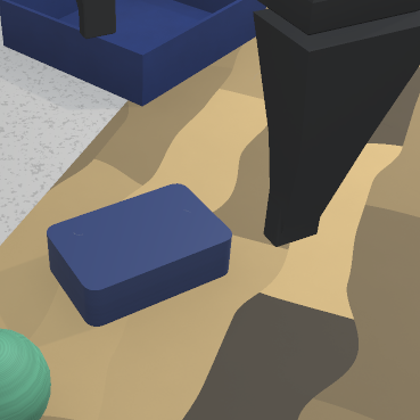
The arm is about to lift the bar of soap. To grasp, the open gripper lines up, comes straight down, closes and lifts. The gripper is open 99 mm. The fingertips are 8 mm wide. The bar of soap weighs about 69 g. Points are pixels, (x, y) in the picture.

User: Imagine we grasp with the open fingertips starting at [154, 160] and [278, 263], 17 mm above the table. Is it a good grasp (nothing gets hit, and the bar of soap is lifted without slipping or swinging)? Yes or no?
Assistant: No
